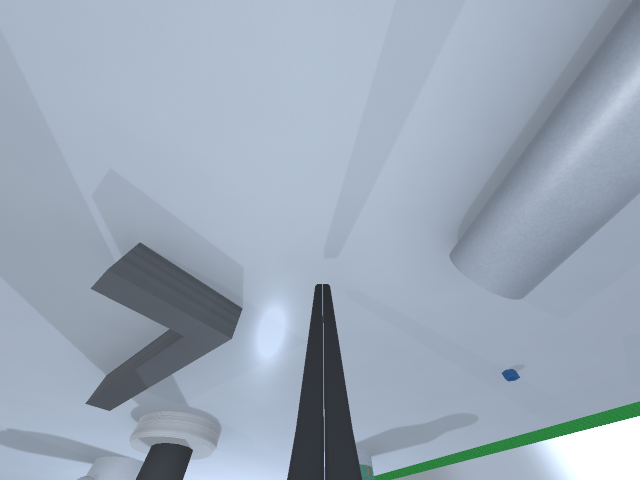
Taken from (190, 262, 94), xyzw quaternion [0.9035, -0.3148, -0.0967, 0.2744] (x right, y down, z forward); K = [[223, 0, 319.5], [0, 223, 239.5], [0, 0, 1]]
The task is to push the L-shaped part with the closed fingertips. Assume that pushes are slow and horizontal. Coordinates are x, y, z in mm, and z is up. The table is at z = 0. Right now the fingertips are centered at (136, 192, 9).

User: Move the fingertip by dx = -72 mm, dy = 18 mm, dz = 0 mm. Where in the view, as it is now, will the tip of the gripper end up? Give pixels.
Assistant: (212, 322)

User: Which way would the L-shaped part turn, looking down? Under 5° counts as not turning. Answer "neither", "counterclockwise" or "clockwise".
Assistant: neither

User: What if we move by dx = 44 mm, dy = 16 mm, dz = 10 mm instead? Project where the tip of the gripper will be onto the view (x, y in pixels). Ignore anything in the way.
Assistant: (384, 234)
